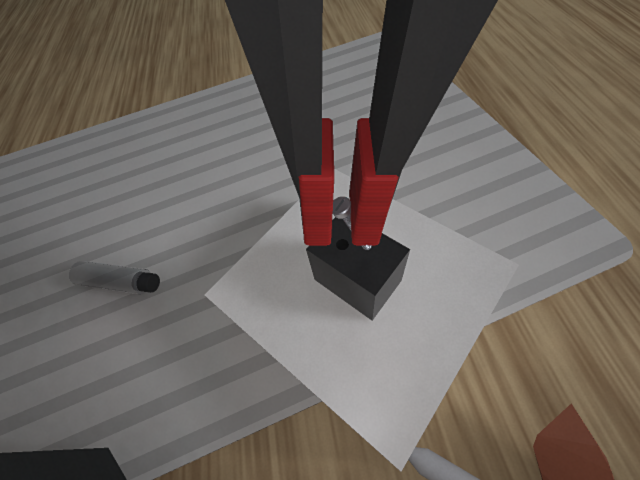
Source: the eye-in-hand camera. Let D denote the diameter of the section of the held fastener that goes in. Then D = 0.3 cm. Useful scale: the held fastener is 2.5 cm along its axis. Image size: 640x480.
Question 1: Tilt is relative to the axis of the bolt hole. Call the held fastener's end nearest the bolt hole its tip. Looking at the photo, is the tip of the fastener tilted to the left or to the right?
To the right.

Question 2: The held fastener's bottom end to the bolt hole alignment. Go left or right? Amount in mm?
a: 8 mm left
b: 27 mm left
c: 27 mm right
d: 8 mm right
a

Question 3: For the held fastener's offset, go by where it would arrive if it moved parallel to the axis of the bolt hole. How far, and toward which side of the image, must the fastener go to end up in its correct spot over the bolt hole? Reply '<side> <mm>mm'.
left 8mm

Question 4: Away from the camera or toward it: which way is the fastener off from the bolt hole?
toward

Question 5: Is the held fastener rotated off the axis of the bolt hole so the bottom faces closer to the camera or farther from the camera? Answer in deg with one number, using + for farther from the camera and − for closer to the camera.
3

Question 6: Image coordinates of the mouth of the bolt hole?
(342, 244)

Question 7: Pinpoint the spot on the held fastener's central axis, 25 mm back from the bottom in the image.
(340, 205)

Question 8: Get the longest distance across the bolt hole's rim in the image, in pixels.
13 px

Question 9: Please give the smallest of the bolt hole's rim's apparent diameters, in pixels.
11 px

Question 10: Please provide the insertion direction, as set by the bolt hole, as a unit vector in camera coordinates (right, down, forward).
[0.10, 0.52, 0.85]

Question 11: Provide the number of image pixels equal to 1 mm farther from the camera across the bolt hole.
2.5

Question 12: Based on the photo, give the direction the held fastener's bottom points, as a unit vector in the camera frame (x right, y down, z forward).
[0.40, 0.44, 0.80]

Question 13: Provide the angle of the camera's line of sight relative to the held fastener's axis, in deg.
30°

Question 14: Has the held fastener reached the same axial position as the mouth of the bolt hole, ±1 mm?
no

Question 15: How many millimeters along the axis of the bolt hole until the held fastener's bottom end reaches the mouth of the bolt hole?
5 mm

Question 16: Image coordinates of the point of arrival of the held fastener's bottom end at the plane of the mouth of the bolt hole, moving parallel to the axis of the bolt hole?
(366, 254)

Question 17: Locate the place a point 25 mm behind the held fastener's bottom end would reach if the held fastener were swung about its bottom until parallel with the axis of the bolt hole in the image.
(369, 197)
